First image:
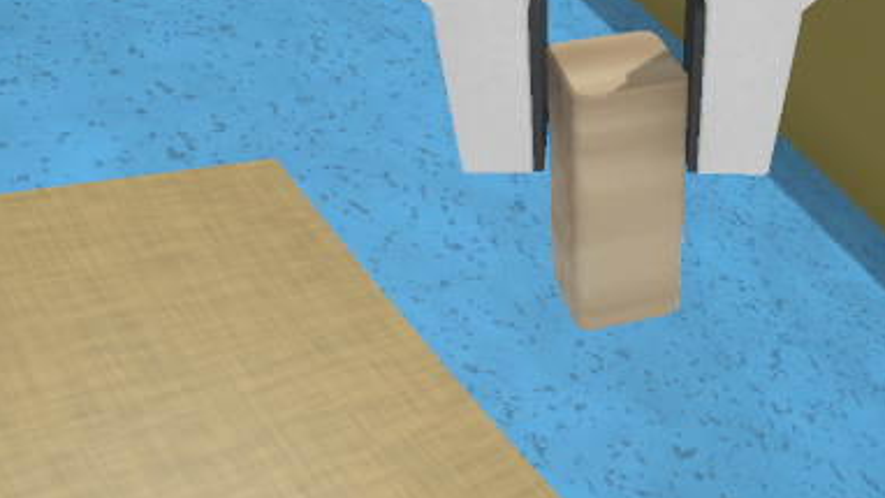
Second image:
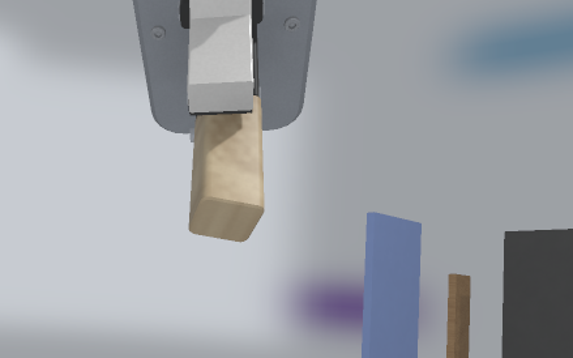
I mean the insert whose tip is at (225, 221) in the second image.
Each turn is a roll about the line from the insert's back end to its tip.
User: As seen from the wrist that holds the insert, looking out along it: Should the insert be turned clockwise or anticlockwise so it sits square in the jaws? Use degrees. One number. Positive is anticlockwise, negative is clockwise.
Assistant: -18
